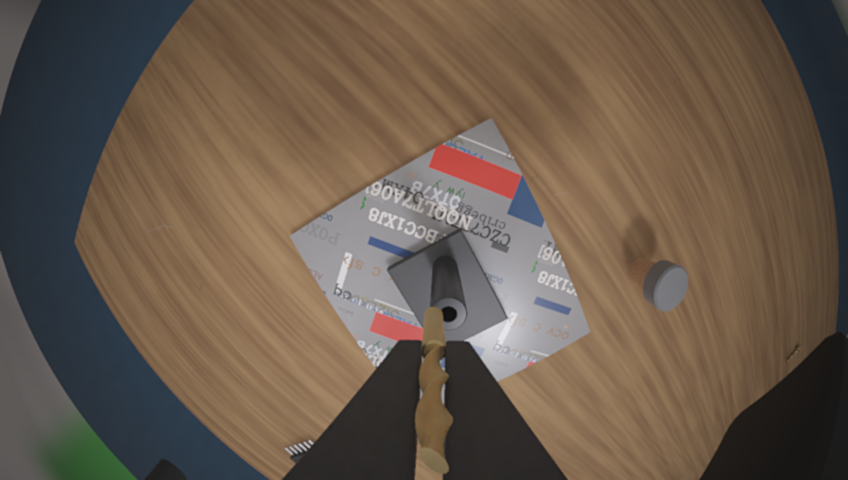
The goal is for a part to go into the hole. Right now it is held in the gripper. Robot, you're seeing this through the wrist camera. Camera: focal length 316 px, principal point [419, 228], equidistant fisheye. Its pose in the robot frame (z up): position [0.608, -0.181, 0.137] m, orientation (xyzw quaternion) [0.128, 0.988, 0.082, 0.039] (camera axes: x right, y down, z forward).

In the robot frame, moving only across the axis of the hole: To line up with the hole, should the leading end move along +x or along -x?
-x
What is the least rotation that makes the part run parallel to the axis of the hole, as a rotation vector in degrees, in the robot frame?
[-8, 3, 0]
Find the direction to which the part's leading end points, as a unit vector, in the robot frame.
[0.05, 0.13, -0.99]
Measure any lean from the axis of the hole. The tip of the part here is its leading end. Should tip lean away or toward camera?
toward
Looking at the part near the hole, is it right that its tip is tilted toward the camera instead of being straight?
No
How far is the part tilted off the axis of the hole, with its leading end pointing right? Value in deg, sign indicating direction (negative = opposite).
-1.3
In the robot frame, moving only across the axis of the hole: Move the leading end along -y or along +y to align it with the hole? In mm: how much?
3 mm +y
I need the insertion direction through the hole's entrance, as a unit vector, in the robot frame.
[0.00, 0.00, -1.00]
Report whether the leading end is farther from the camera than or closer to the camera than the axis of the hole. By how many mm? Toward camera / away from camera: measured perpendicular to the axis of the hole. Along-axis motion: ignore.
2 mm closer
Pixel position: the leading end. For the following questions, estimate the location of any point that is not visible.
[433, 314]
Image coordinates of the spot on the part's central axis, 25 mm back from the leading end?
[433, 352]
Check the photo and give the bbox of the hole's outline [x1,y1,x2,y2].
[439, 306, 457, 322]
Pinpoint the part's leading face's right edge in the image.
[440, 314]
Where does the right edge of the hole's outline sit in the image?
[457, 314]
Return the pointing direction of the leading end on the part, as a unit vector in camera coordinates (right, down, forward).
[0.04, -0.03, 1.00]
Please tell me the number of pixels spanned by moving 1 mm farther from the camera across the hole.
3.1
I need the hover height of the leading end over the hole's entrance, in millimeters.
4
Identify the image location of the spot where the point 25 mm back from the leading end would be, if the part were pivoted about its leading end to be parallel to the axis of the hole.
[431, 367]
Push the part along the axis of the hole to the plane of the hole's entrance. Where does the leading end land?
[433, 308]
